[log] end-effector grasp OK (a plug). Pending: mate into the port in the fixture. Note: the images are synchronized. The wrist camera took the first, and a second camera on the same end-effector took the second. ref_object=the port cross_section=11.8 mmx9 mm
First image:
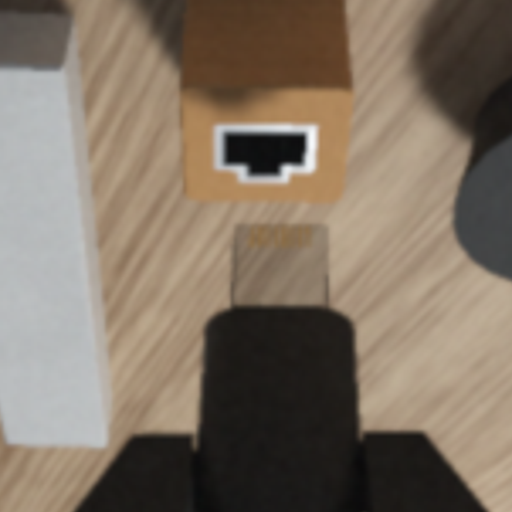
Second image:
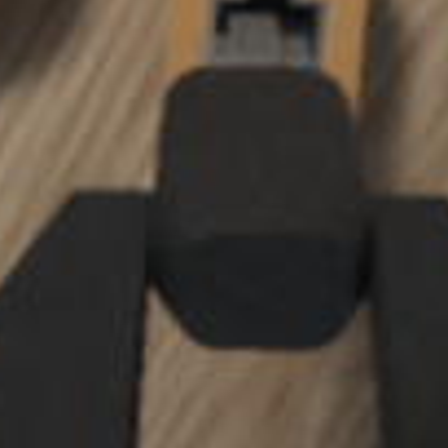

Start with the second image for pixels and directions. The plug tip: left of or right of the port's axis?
left

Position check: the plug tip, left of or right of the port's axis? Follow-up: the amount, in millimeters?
left, 2 mm

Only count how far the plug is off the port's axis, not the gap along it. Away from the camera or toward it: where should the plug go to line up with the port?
Away from it

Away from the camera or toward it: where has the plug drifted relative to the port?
Toward it

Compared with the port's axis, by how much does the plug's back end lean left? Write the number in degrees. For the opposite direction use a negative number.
-0.8

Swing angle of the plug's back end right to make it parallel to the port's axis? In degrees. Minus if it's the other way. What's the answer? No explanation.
-0.8

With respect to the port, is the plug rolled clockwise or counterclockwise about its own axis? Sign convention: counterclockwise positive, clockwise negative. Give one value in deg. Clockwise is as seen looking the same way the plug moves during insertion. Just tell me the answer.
2.2
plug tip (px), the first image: (280, 239)
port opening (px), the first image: (264, 148)
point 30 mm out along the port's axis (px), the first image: (264, 327)
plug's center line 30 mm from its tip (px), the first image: (279, 449)
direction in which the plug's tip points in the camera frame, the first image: [0.01, -0.73, 0.68]
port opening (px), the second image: (266, 29)
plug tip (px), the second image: (251, 65)
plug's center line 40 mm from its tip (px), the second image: (263, 271)
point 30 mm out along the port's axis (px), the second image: (272, 146)
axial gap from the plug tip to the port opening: 15 mm
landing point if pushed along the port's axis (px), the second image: (250, 14)
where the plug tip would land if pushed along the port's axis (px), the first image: (279, 157)
